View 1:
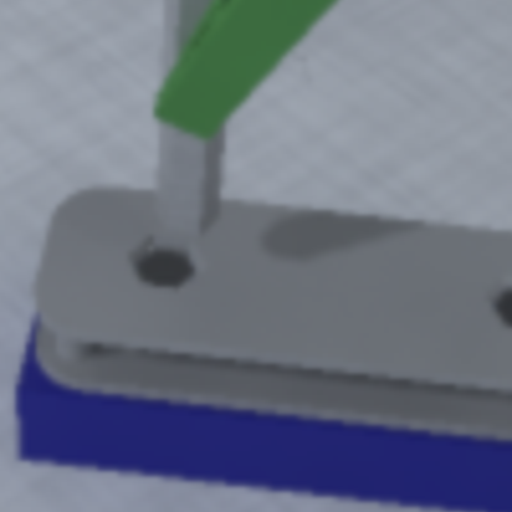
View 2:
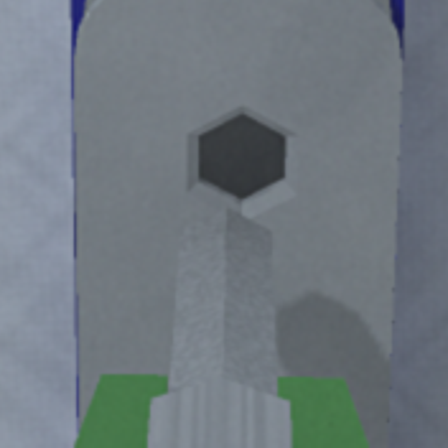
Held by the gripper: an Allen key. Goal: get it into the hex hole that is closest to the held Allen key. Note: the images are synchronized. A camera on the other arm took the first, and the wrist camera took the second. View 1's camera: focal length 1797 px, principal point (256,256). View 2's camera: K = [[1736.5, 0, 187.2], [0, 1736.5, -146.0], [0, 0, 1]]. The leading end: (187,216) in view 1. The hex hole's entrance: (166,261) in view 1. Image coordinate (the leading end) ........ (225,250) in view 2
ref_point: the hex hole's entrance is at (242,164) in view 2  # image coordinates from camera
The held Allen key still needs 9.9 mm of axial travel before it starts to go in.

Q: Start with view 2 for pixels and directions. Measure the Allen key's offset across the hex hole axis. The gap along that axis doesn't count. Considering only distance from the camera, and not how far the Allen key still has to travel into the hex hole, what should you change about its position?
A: Move it closer to the camera
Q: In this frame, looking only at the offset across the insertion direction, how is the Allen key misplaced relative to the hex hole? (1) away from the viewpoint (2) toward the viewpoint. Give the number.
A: 1
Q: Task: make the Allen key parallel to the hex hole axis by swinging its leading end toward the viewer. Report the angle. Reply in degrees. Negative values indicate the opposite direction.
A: -0.8
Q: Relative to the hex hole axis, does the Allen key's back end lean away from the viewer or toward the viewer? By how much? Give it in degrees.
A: away, 0.8°
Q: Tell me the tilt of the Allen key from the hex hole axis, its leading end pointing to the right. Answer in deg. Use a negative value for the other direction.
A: 0.3
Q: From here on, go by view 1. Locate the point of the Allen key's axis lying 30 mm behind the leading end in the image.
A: (198,31)
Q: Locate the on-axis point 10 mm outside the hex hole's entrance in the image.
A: (168,206)
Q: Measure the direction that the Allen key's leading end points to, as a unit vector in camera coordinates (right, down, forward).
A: [-0.07, 0.69, 0.72]
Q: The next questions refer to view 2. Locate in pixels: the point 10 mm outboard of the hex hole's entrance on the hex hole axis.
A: (243,222)
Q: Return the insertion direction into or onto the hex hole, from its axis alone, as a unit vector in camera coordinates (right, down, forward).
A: [0.02, -0.27, 0.96]
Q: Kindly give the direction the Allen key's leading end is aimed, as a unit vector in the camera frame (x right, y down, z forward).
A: [0.03, -0.28, 0.96]
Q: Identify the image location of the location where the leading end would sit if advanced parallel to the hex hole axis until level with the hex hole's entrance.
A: (226,192)
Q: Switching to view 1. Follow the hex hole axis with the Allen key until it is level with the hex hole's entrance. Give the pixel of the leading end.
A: (184,270)
